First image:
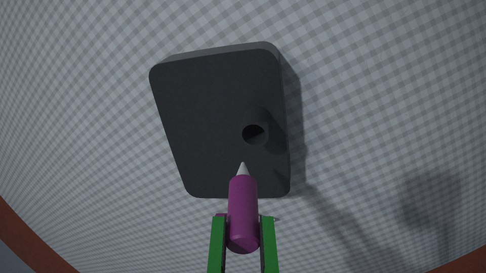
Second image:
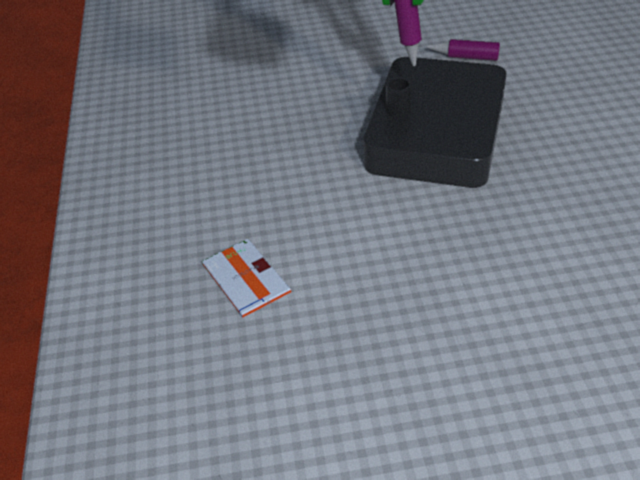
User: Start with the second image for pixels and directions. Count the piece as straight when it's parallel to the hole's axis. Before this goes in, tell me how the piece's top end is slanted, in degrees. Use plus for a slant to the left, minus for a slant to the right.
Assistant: +8°
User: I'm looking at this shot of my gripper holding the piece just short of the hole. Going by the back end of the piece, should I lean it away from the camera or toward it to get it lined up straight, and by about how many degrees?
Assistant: Toward the camera, 4°
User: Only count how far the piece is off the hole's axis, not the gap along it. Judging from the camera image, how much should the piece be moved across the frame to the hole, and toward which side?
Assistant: 9.9 mm toward the left
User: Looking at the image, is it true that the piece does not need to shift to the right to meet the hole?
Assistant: Yes
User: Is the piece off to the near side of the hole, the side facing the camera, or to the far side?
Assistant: far
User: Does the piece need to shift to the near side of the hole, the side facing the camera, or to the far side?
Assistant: near
